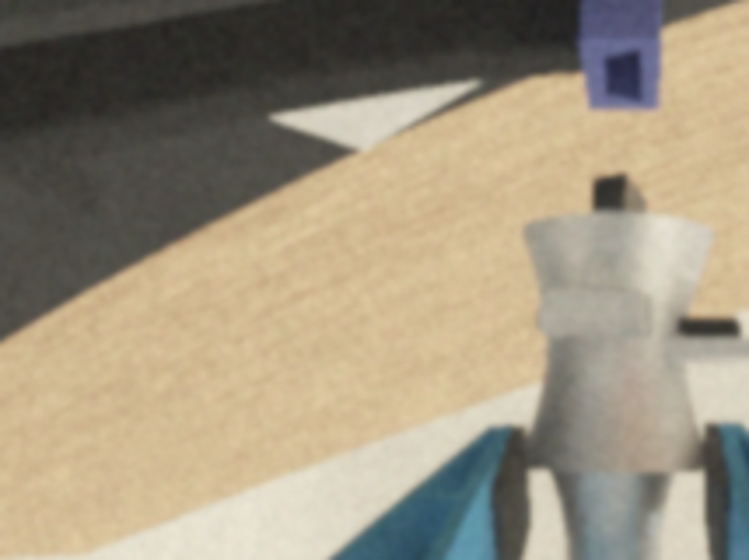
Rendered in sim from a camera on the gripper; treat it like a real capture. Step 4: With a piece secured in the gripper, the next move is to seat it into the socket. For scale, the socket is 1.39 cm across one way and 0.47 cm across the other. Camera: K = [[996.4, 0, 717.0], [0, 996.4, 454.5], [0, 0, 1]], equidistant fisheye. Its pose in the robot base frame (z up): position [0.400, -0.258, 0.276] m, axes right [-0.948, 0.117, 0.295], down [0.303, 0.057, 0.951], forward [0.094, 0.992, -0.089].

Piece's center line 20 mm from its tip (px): x=615, y=347

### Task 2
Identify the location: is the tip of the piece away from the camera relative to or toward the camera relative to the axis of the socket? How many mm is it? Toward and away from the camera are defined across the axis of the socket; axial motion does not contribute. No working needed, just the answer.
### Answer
5 mm away

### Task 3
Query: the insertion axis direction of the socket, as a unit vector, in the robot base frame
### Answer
[-0.29, 0.06, -0.96]

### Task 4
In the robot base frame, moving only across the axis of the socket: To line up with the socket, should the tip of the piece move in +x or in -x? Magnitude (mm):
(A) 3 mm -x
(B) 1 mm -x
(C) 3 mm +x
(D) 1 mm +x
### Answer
B
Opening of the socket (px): x=622, y=76
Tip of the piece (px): x=619, y=185
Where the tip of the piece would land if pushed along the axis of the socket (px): x=622, y=93

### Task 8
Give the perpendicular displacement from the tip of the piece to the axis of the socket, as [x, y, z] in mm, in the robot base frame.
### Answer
[-1.0, -4.5, 0.0]
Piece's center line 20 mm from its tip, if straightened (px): x=615, y=344

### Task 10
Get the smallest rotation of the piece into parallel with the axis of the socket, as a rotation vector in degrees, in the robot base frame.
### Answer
[7, -2, -2]

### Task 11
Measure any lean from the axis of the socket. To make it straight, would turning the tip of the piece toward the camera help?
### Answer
No

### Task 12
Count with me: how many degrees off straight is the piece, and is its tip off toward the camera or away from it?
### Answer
8 degrees, toward the camera.
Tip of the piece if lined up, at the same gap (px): x=619, y=171

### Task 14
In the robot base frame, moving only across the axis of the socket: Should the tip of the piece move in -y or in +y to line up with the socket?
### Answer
-y

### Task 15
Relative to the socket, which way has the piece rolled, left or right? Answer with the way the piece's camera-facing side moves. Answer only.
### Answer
Left

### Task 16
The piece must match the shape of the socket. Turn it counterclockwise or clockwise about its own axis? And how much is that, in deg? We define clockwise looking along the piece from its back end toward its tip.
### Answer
10° clockwise
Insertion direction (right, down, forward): [0.00, -0.99, 0.12]
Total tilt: 8°
